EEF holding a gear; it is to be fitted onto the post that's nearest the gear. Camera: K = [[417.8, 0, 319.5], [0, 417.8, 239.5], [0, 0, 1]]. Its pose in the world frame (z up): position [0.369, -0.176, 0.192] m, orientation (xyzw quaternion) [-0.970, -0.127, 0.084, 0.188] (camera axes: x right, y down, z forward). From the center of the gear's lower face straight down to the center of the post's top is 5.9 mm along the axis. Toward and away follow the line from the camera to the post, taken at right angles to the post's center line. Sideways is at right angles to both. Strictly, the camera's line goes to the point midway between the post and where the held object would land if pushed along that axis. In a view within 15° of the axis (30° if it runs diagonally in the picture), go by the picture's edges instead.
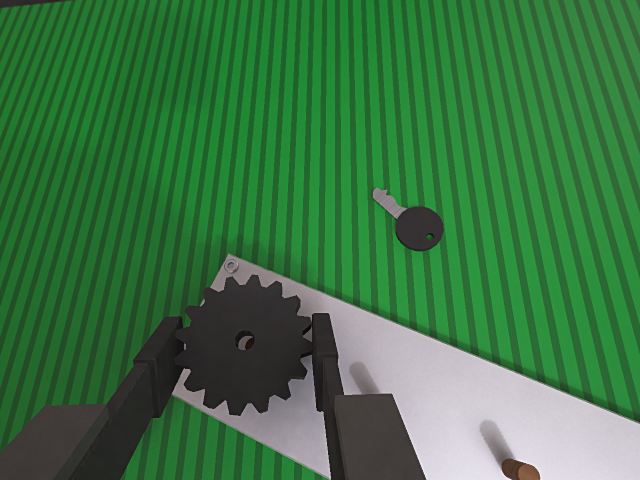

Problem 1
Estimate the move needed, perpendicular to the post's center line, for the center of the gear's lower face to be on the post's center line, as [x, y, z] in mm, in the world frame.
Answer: [0.5, 0.7, 0.0]
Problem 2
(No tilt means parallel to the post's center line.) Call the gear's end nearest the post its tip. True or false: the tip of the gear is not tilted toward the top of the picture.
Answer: True
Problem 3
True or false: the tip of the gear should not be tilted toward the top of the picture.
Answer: False
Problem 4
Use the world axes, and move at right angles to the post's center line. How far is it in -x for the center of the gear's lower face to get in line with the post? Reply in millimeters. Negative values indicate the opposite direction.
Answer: -0.5
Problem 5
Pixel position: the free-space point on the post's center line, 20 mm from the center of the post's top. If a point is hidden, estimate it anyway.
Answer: [238, 337]
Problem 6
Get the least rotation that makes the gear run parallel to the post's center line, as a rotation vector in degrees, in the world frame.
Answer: [4, -9, 0]
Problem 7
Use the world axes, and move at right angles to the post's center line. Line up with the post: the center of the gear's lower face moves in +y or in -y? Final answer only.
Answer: +y
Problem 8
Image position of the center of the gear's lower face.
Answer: [247, 345]
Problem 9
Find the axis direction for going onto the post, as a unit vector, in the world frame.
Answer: [0.00, 0.00, -1.00]
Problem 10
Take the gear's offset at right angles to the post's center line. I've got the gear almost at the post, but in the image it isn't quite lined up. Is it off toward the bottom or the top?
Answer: bottom
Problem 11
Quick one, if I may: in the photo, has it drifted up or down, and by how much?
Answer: Down, 0.7 mm
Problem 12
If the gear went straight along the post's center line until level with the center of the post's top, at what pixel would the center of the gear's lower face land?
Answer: [251, 347]
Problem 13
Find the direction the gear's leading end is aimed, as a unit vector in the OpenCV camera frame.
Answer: [-0.05, 0.40, 0.91]
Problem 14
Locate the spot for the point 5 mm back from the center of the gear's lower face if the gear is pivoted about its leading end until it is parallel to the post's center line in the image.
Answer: [243, 342]
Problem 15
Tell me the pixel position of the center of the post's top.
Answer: [253, 346]
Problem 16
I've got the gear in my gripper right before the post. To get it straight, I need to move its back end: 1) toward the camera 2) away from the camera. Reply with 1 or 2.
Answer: 2
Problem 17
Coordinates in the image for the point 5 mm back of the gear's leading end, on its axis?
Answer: [246, 342]
